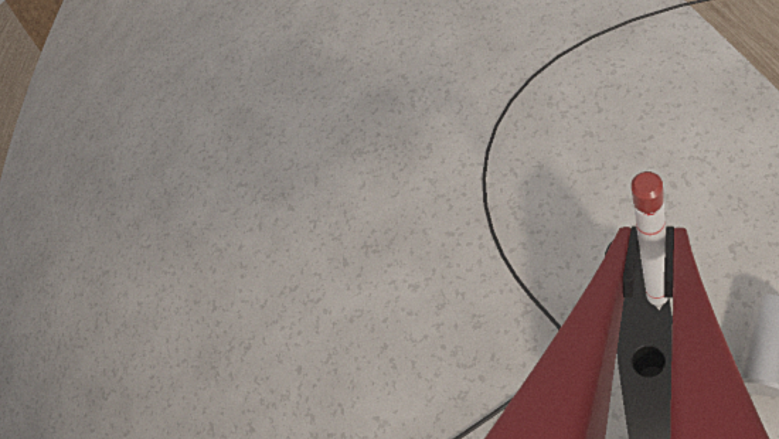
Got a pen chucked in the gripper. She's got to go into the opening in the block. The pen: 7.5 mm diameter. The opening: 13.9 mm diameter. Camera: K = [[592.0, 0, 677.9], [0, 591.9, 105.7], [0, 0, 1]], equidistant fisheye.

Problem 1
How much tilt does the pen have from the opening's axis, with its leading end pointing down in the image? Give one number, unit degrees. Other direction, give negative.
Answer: 0
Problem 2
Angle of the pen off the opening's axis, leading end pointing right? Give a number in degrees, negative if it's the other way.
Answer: 0
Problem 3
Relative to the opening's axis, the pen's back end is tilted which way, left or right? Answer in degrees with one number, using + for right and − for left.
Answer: 0
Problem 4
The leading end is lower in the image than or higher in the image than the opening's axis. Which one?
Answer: higher
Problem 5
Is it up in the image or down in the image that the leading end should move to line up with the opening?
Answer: down
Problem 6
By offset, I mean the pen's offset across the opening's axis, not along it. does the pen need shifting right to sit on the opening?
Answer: no
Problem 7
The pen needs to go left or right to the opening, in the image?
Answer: Left
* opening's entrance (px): (648, 360)
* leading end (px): (659, 308)
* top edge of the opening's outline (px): (648, 345)
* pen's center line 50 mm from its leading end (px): (653, 256)
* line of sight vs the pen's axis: 18 degrees
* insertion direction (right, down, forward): [0.00, 0.60, 0.80]
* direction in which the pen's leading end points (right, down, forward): [0.00, 0.61, 0.79]
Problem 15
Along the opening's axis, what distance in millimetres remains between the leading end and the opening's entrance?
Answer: Unclear from nearly end-on: roughly 24 to 52 mm. A look from the side would settle it.
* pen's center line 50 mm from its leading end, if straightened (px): (654, 257)
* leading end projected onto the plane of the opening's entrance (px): (662, 337)
